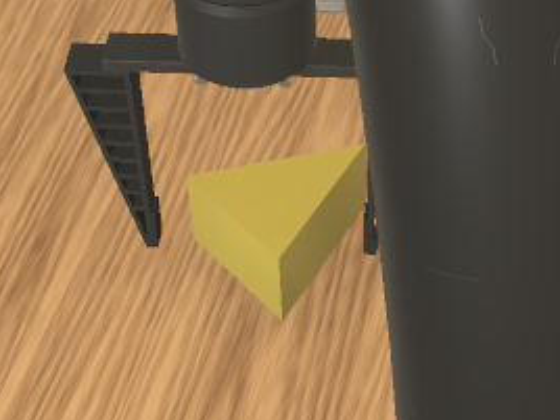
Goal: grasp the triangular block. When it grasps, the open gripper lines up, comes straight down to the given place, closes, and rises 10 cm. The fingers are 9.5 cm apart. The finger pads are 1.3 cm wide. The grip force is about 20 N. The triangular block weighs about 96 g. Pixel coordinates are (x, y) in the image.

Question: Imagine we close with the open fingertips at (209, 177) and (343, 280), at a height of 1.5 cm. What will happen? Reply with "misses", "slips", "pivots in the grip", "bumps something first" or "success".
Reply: success
